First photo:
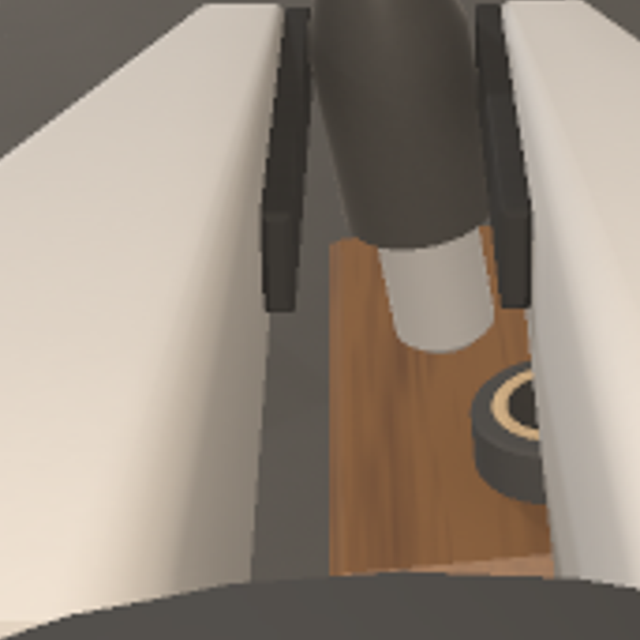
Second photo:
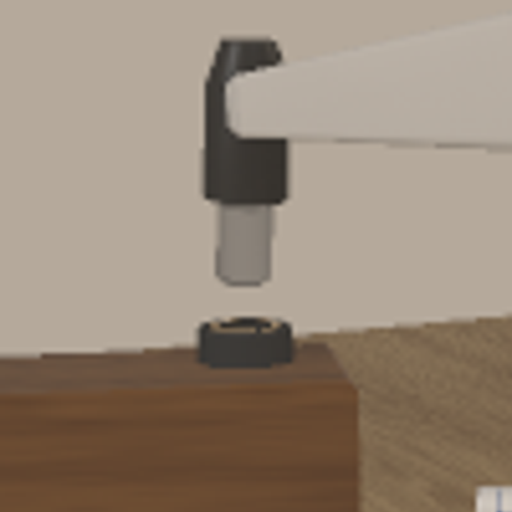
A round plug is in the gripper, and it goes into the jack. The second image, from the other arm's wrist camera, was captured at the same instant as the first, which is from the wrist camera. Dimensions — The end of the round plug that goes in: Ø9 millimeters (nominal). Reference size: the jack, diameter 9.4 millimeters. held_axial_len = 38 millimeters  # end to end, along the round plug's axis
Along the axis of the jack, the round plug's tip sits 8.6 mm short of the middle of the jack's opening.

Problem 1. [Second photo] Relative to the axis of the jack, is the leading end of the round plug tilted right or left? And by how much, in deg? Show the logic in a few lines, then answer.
Leading end at (243, 283)
30 mm back along its center line: (247, 95)
If it were straight, that would be at (236, 94)
The difference has a component of 11.0 px right
At about 6.38 px/mm, that's 11.0 / 6.38 = 1.7 mm
Its tail end leans asin(1.7 / 30) = 3° that way, so its leading end points left
So: left, 3°
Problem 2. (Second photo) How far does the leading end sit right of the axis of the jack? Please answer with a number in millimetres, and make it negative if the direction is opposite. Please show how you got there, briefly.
Leading end at (243, 283), jack at (244, 325)
Gap along the axis ≈ 8.6 mm
Pushed straight in, it lands at (245, 335)
Its miss has a component of 0.2 px right
Scale that way ≈ 6.07 px/mm
Offset = 0.2 / 6.07 = 0.0 mm
So: 0.0
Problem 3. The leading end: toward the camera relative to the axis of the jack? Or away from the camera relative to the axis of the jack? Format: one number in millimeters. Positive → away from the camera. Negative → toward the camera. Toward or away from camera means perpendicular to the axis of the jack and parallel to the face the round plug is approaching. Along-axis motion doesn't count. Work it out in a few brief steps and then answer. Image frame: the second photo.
The second photo: leading end at (243, 283), jack at (244, 325)
The first photo: leading end at (447, 332), jack at (557, 402)
Let g be the gap along the axis, d the offset away from the second photo's camera, and s the offset to the right in the second photo
s ≈ 0.0 mm
In the second photo it looks 6.9 mm out along the axis: 0.98 g + 0.17 d = 6.9
In the first photo it looks -9.4 mm across the axis (right is positive): 1.0 d - 0.01 s = -9.4
Solving: g = 8.7 mm, d = -9.4 mm
So: -9.4
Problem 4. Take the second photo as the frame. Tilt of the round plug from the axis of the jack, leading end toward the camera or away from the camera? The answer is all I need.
away
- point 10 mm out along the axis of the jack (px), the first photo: (551, 312)
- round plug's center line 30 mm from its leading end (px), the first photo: (389, 46)
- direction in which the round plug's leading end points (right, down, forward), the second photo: [-0.06, 0.94, 0.34]
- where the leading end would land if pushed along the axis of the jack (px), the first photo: (454, 408)
